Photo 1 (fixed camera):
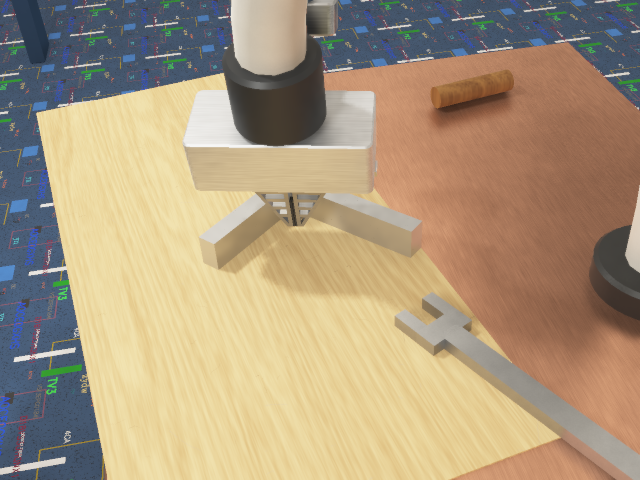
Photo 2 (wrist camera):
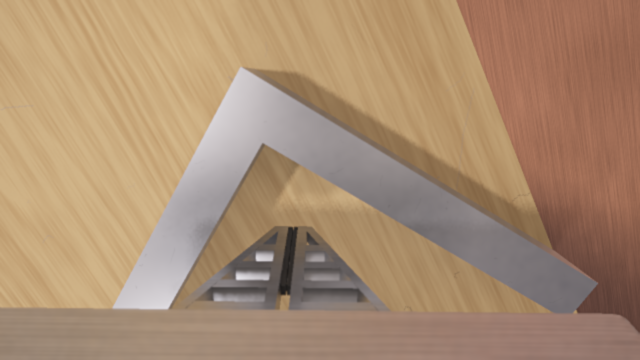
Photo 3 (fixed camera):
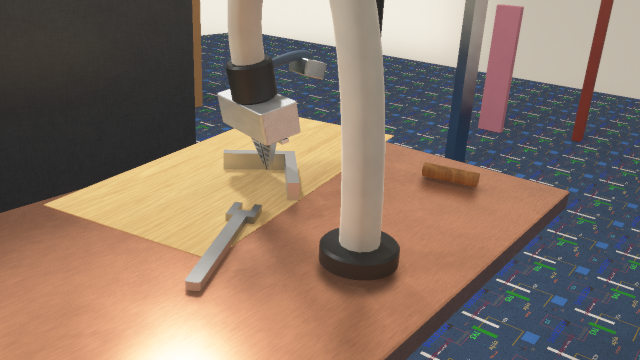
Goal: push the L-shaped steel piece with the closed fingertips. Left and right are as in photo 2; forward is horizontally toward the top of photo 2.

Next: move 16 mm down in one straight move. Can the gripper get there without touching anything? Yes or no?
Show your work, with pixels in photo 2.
Path of the gripper's tip: [293, 231] to [296, 216]
Height above the table: 11 mm to -5 mm
After 12 mm, a finger hits the table at [291, 225].
Answer: No
